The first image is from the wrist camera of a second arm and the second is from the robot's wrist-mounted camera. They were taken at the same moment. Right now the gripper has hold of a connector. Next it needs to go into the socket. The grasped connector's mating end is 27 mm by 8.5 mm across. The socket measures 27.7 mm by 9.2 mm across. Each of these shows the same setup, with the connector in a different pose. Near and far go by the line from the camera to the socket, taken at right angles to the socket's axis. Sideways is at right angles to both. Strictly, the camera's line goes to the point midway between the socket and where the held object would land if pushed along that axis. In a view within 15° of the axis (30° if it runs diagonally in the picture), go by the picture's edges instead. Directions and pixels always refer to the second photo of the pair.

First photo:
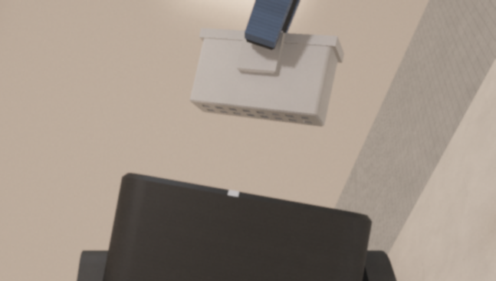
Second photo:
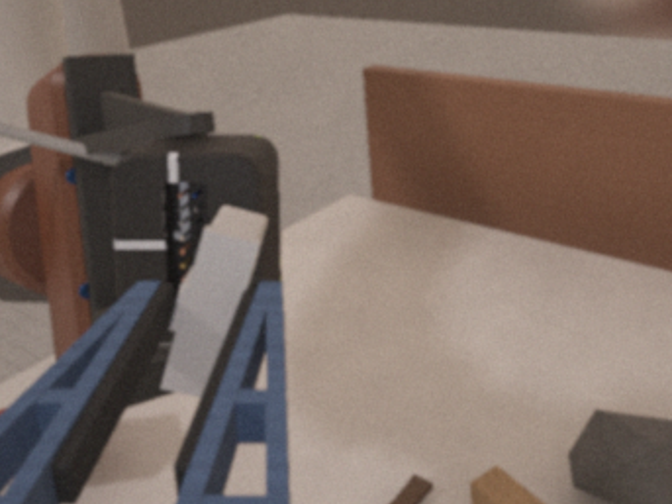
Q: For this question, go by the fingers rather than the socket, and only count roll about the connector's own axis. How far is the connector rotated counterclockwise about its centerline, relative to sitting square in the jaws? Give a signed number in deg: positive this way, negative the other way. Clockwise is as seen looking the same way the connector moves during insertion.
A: -17

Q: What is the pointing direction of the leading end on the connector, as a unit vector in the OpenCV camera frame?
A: [-0.07, -0.17, 0.98]

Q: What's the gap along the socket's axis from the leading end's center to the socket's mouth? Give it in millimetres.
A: 17.3 mm

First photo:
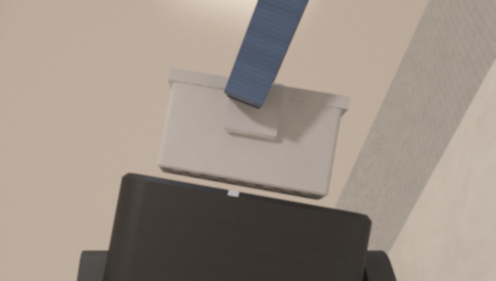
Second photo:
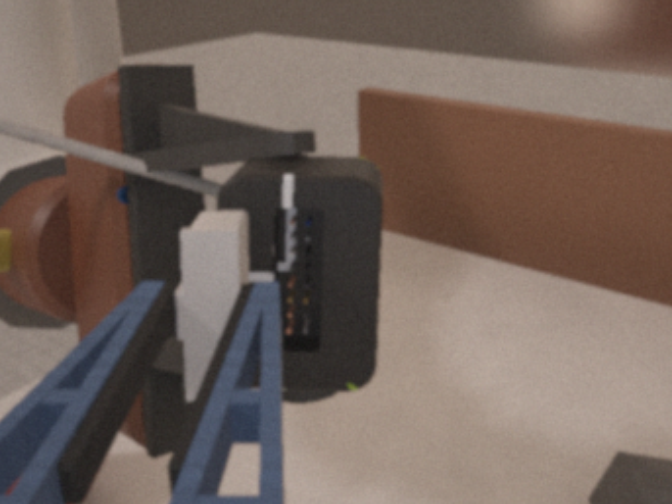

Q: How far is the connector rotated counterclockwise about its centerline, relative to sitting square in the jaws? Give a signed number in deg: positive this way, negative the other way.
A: 0

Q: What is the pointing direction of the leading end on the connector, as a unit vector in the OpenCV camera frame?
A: [-0.11, -0.10, 0.99]

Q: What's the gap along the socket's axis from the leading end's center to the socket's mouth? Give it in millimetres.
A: 1.4 mm
